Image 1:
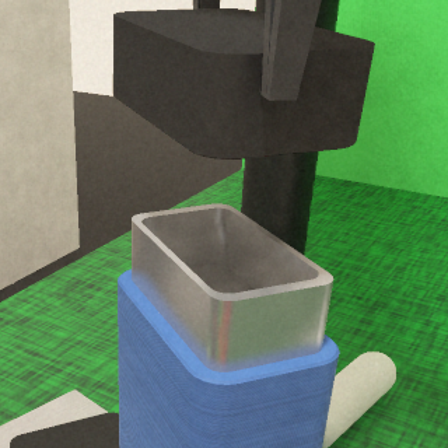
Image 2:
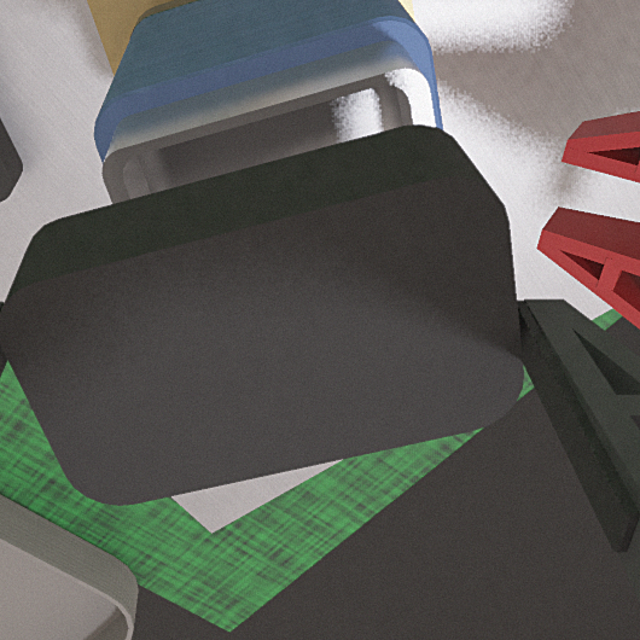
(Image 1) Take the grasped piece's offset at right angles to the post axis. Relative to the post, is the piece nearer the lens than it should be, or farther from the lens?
Farther
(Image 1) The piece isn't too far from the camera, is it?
Yes, it is.
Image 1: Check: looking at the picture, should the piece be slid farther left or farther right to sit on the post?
Farther right
